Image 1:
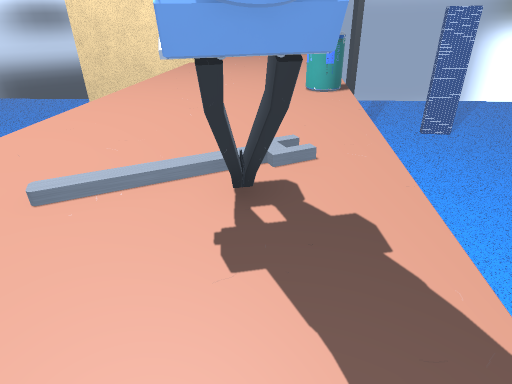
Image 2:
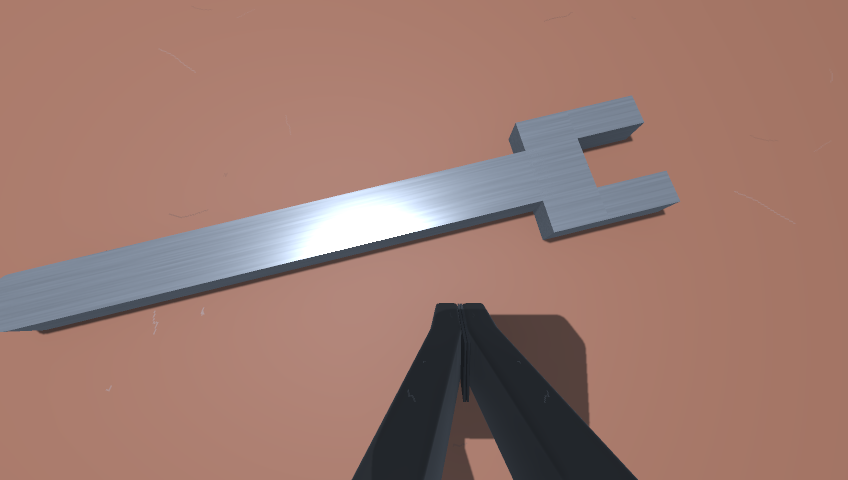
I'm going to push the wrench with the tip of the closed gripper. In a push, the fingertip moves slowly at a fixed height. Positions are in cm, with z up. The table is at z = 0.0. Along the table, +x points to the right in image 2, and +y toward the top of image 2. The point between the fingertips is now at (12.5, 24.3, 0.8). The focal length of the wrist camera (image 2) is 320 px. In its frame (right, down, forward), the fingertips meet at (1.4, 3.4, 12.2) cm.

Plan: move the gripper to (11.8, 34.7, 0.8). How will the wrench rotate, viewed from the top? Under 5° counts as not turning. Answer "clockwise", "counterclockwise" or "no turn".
counterclockwise
